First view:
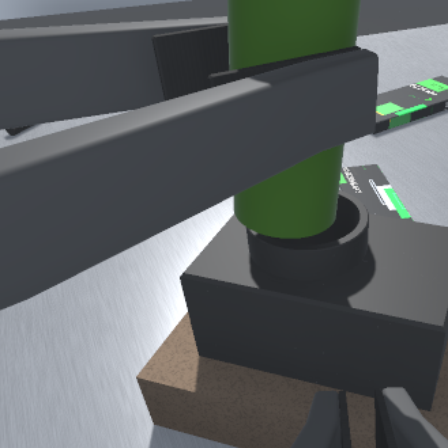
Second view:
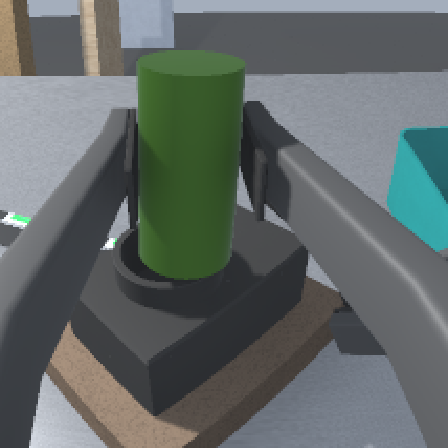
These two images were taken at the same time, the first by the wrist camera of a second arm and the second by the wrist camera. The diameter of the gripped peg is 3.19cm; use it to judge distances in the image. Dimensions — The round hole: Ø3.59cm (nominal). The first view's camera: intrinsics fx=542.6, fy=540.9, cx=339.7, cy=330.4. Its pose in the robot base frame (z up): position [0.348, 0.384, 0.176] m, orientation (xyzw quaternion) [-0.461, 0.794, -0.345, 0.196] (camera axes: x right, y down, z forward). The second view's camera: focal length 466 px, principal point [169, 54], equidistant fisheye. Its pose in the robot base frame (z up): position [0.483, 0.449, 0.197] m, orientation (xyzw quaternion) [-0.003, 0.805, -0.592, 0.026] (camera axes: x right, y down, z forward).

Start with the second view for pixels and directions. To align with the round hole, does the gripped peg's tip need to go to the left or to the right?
left
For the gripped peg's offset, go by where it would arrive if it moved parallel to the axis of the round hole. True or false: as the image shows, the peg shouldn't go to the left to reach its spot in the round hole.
False
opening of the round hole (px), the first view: [307, 215]
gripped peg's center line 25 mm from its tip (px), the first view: [288, 131]
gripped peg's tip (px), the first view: [285, 209]
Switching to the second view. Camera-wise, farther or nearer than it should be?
Nearer
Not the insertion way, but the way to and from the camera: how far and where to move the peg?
11 mm farther from the camera
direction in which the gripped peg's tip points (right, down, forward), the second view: [-0.02, 0.98, 0.22]
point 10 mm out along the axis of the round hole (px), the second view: [166, 228]
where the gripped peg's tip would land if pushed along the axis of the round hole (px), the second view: [185, 268]
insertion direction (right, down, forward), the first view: [-0.01, 0.73, 0.68]
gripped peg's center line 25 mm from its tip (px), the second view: [187, 188]
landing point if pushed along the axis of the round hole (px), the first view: [287, 233]
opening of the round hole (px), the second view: [167, 249]
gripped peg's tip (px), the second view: [185, 250]
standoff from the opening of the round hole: 9 mm
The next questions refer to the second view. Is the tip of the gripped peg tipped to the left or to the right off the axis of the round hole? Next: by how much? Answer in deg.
left, 3°
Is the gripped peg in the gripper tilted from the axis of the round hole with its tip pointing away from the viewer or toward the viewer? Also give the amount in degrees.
toward, 5°
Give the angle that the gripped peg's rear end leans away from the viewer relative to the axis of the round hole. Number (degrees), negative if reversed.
5
